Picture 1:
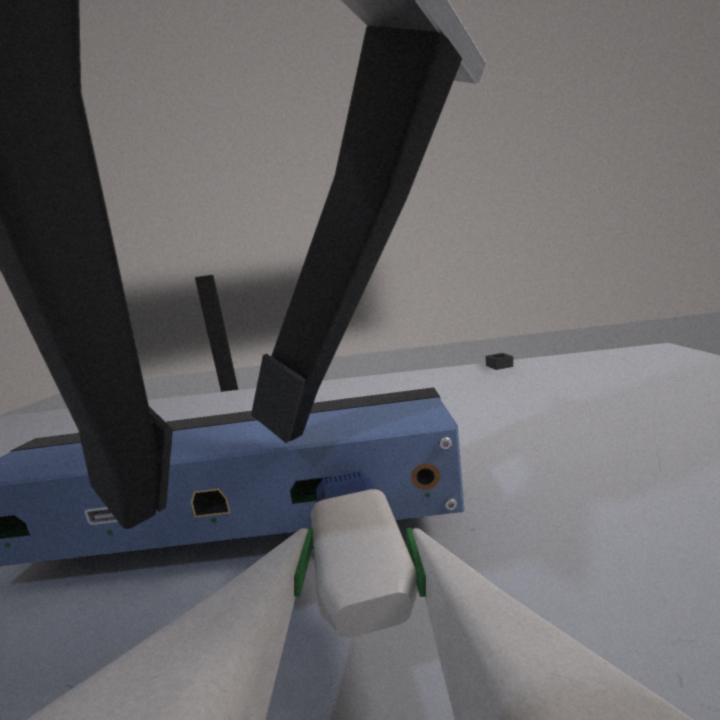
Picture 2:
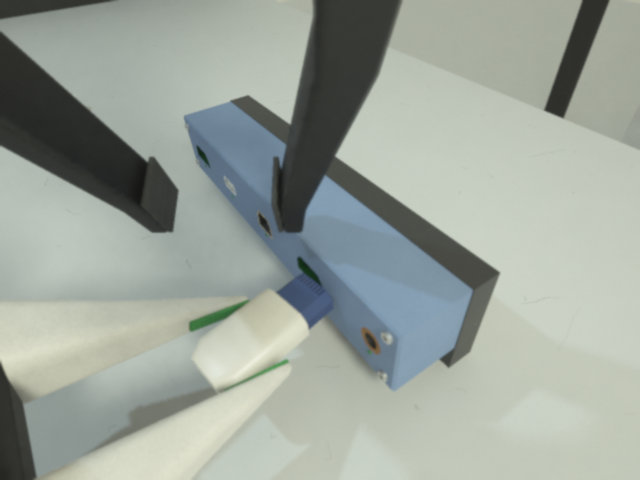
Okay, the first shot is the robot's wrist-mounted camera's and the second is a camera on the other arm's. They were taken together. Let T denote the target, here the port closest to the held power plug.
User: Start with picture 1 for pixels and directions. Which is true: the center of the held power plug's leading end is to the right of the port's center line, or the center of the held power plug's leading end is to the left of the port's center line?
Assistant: right
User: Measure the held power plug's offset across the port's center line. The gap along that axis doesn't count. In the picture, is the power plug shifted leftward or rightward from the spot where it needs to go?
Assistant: It's shifted rightward.
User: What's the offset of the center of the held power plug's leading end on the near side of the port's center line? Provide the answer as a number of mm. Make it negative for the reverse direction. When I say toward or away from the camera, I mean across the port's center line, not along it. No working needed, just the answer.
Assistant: +6
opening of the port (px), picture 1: (316, 489)
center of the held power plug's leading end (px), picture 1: (343, 485)
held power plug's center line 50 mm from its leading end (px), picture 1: (371, 604)
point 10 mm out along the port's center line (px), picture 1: (313, 506)
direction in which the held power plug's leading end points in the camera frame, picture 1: [-0.18, -0.23, 0.96]
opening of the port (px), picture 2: (309, 273)
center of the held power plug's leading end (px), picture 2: (315, 288)
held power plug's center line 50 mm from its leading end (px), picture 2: (212, 371)
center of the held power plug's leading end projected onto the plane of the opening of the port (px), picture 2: (323, 284)
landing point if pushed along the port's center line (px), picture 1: (343, 479)
